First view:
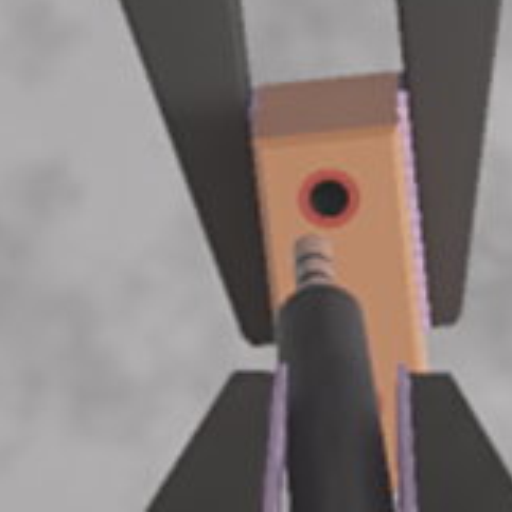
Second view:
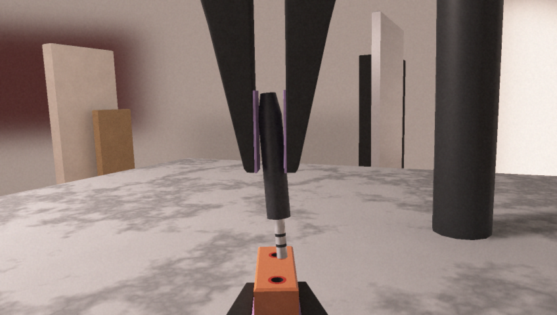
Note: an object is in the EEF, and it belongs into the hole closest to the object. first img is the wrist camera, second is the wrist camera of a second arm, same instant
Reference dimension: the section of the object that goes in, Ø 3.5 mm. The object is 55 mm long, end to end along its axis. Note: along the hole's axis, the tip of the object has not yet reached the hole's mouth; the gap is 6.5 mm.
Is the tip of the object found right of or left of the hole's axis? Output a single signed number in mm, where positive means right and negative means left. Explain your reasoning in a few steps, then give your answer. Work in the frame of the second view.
Tip at [282, 258], hole at [277, 279]
Gap along the axis ≈ 6.5 mm
Pushed straight in, it lands at [282, 277]
Its miss has a component of 5.6 px right
Scale that way ≈ 3.02 px/mm
Offset = 5.6 / 3.02 = 1.9 mm
Answer: 1.9
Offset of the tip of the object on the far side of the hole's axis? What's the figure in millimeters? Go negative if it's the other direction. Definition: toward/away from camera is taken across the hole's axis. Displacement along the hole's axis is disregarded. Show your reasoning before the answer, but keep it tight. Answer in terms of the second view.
The second view: tip at [282, 258], hole at [277, 279]
The first view: tip at [310, 248], hole at [329, 198]
Let g be the gap along the axis, d the offset away from the second view's camera, and s the offset to the right in the second view
s ≈ 1.9 mm
In the second view it looks 6.8 mm out along the axis: 0.91 g + 0.42 d = 6.8
In the first view it looks 4.6 mm out along the axis: 0.37 g + 0.92 d + 0.12 s = 4.6
Solving: g = 6.5 mm, d = 2.1 mm
Answer: 2.1
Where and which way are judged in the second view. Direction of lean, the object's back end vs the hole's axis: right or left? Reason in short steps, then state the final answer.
Tip at [282, 258]
50 mm back along its center line: [269, 107]
If it were straight, that would be at [280, 106]
The difference has a component of 11.3 px left
At about 3.13 px/mm, that's 11.3 / 3.13 = 3.6 mm
Its back end leans asin(3.6 / 50) = 4° that way, so its tip points right
Answer: Left
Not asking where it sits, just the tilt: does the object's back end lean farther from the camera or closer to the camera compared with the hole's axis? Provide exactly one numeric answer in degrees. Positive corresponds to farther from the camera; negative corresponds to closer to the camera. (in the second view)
4
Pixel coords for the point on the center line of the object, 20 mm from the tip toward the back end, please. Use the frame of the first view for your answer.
[324, 360]
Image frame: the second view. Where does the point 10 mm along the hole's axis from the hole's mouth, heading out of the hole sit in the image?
[276, 250]
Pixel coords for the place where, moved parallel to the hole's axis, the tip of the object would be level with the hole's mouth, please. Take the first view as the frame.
[312, 221]
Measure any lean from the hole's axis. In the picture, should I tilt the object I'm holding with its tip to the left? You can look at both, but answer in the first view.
No
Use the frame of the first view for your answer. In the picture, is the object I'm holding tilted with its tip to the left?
Yes
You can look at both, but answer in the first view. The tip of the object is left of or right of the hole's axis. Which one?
Left
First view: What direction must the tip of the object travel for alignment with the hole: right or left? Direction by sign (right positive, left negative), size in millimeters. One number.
1.5
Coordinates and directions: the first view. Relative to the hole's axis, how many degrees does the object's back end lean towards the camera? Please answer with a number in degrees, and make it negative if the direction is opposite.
-4
